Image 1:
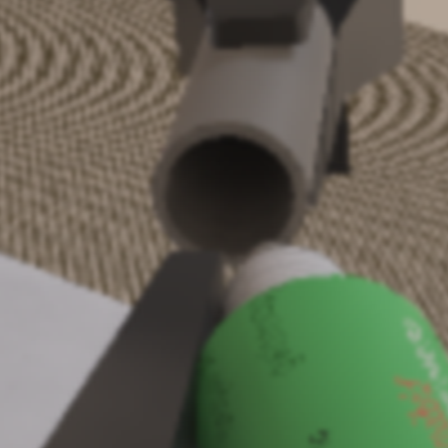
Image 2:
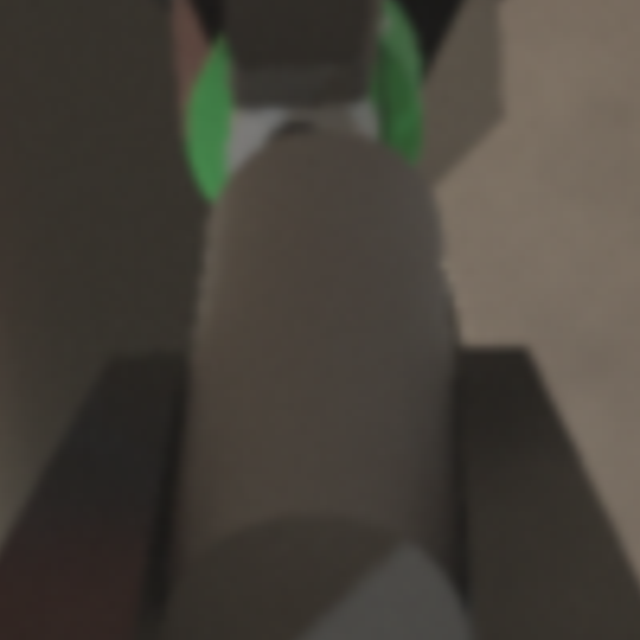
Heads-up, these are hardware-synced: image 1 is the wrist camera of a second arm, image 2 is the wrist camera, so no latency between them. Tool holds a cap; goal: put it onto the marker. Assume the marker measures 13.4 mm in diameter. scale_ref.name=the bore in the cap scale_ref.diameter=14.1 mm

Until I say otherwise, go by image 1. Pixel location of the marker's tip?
[267, 262]
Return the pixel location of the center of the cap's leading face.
[229, 196]
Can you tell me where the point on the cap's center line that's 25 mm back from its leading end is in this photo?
[249, 117]
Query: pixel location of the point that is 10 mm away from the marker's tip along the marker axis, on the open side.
[252, 222]
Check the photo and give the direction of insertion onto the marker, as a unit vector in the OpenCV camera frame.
[0.21, 0.30, -0.93]
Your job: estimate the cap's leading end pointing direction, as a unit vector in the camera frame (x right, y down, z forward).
[-0.02, 0.30, -0.95]
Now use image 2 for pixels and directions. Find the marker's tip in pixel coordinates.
[293, 181]
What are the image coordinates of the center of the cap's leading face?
[326, 235]
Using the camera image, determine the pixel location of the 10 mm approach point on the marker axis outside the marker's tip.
[288, 203]
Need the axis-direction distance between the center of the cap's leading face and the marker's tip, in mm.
25.7
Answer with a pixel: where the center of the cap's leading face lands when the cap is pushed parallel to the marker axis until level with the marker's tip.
[334, 176]
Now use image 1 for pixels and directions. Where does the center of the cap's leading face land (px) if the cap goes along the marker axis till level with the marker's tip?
[266, 295]
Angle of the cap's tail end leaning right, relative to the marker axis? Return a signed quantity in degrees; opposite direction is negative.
12.9
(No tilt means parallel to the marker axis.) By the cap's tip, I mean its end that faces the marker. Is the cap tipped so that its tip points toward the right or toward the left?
Its tip points toward the left.
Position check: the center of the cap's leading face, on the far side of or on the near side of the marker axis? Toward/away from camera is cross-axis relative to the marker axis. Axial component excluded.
far side
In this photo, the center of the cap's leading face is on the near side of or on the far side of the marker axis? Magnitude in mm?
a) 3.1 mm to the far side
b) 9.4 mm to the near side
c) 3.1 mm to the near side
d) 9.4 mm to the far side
a
